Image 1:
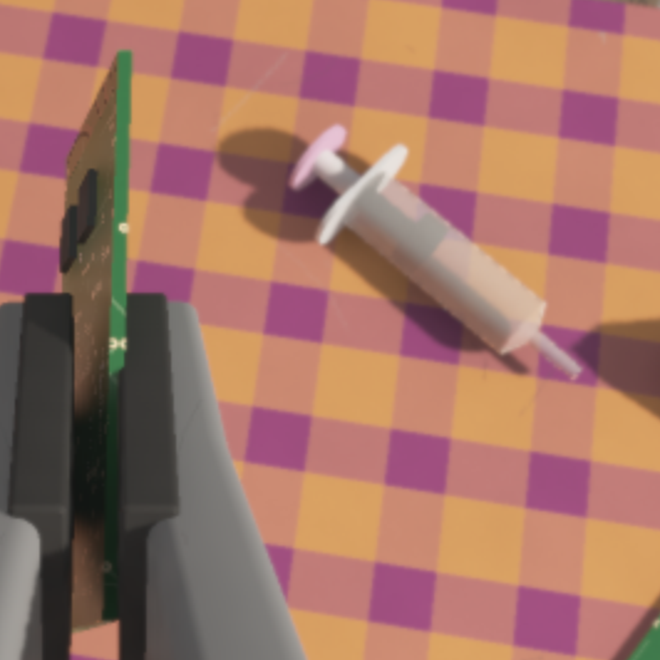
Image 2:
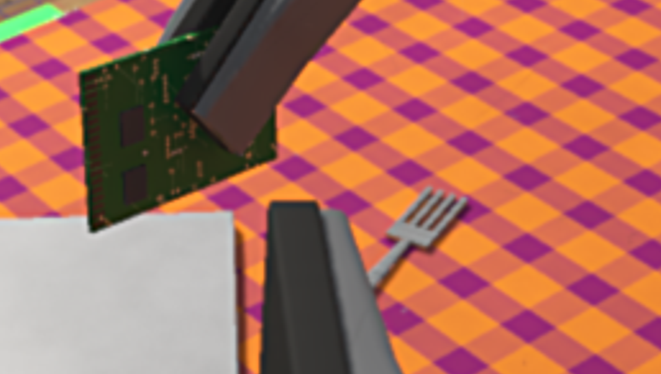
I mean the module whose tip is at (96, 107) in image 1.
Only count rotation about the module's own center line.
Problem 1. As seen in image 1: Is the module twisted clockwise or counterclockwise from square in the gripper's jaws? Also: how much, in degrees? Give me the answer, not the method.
clockwise, 10°
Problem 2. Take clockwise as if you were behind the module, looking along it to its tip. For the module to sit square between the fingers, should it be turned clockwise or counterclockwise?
counterclockwise
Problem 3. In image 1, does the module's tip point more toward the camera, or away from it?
away
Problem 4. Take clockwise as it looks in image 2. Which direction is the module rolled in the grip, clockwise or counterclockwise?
counterclockwise
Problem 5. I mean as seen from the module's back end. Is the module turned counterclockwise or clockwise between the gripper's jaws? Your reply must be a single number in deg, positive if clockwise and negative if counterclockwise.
10
